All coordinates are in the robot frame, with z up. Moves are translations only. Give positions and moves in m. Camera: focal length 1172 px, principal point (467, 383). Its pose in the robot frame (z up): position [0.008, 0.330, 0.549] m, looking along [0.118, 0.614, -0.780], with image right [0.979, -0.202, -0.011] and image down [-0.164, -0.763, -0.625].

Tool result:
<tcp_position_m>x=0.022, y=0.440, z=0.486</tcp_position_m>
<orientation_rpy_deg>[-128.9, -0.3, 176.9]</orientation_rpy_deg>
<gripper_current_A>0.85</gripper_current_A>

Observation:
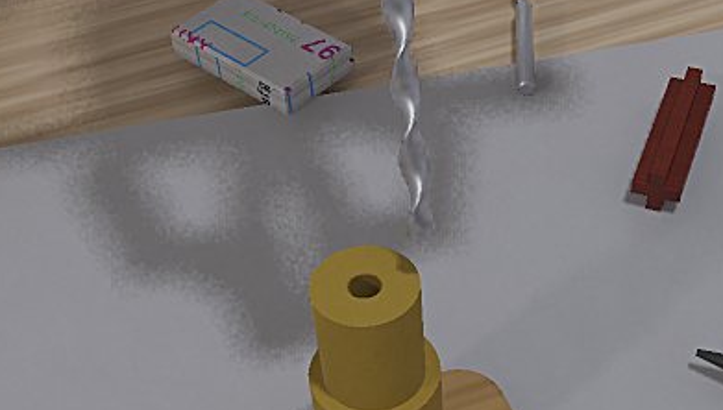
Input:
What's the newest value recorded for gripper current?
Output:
0.85 A
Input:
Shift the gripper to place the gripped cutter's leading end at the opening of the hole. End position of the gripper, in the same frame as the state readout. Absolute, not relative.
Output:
x=0.015, y=0.440, z=0.479
